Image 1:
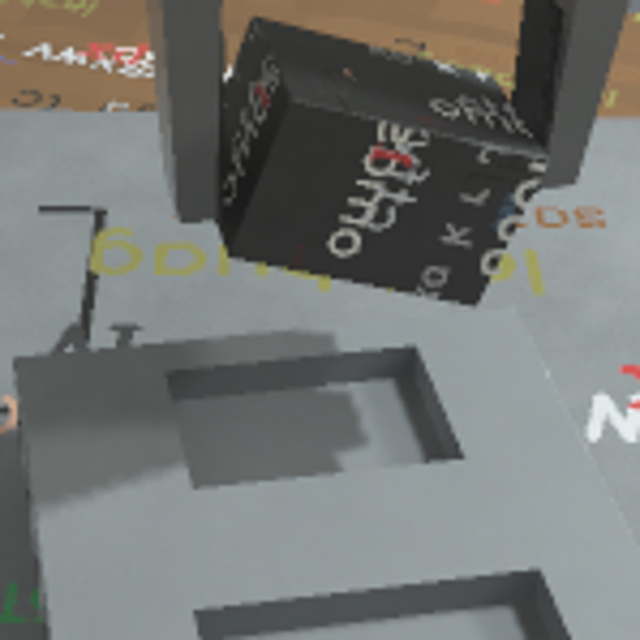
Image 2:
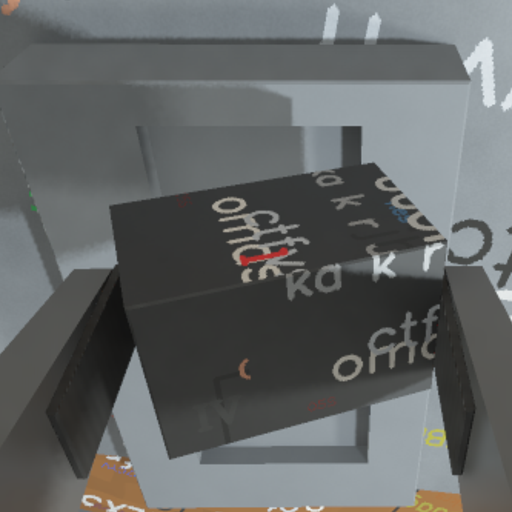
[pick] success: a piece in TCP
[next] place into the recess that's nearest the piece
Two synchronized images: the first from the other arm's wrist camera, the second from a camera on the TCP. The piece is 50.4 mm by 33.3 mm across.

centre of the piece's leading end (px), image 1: (333, 236)
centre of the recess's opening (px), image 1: (310, 413)
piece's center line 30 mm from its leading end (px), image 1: (393, 97)
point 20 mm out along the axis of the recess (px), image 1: (314, 334)
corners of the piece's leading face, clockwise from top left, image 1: (195, 166), (427, 216), (476, 308), (227, 258)
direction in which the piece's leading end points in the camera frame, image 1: [-0.32, 0.79, 0.53]
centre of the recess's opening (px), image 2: (256, 195)
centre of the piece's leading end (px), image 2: (257, 257)
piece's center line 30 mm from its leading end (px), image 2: (299, 346)
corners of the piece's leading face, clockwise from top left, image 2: (108, 204), (373, 161), (370, 297), (148, 346)
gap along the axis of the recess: 0.0379 m
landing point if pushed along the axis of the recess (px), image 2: (271, 170)
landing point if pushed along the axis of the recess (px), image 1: (324, 390)

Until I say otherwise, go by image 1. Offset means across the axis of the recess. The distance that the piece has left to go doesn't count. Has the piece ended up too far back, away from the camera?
Yes

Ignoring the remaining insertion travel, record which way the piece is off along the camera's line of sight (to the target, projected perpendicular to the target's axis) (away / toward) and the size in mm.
Away, 7.8 mm

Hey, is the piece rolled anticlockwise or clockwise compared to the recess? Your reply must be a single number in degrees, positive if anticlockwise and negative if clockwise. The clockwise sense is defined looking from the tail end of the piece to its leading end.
0

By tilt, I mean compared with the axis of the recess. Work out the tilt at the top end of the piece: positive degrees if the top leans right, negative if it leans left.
+18°

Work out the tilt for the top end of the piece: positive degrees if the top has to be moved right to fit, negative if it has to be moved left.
-18°

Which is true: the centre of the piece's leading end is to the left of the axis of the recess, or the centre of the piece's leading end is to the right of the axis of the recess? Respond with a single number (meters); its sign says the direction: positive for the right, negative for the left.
0.0027

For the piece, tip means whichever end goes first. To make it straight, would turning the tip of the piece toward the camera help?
No

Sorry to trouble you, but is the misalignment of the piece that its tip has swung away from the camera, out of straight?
No

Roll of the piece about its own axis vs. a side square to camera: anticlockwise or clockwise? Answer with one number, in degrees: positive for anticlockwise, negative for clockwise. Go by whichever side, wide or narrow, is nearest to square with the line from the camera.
25

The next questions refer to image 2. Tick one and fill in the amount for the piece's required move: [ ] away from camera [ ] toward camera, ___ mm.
Away from camera, 7.7 mm

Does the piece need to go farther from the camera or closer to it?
Farther from the camera, by 7.7 mm.
